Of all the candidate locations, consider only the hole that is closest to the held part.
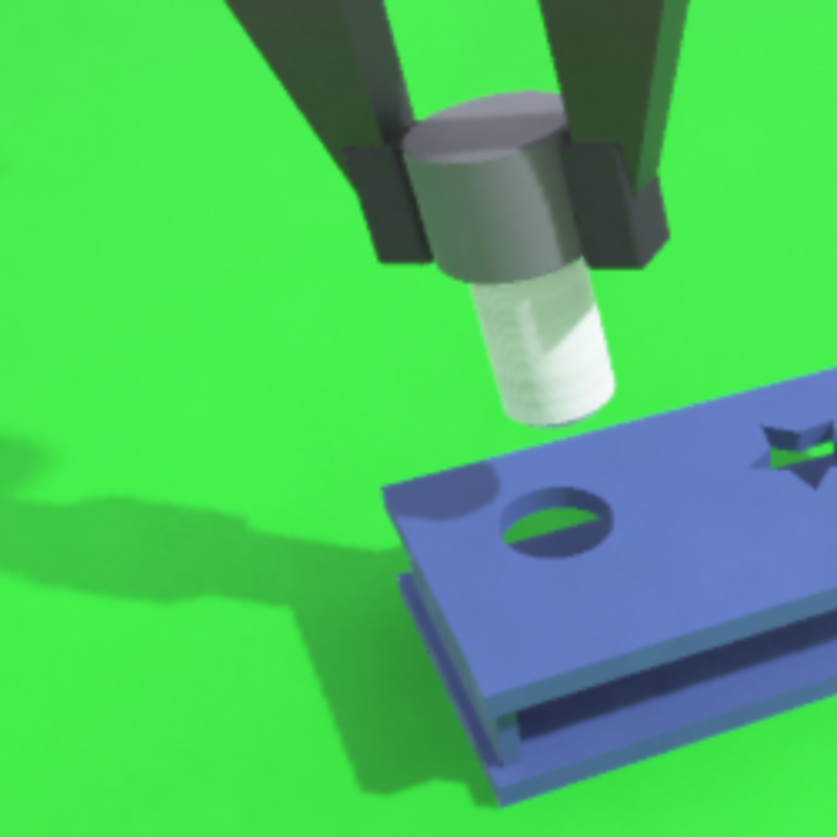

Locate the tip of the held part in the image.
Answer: (561, 405)

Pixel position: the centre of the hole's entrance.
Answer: (556, 521)

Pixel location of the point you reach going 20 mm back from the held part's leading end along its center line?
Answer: (531, 286)

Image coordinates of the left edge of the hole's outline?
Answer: (497, 526)

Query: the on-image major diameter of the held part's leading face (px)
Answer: 86 px

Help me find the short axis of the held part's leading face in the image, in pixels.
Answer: 41 px

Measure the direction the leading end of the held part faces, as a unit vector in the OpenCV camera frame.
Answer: [0.15, 0.79, 0.59]

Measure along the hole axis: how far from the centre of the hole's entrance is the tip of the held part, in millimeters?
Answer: 18.6 mm

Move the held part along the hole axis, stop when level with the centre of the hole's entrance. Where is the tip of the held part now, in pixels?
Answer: (570, 503)

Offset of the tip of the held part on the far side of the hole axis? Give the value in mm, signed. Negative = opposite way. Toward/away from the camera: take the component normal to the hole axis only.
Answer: 4.5

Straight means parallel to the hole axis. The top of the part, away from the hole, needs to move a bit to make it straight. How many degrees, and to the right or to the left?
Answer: 8° to the right

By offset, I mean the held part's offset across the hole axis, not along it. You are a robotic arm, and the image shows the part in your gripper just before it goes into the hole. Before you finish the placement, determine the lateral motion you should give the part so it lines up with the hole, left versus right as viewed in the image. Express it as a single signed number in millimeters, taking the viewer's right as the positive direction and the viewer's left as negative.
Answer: -2.5 mm

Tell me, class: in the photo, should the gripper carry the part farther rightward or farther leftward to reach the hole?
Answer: It should carry it farther leftward.

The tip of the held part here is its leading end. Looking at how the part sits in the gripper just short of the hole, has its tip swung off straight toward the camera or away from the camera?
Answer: Its tip has swung 5° toward the camera.

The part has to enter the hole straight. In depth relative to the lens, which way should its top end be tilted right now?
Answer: Toward the lens
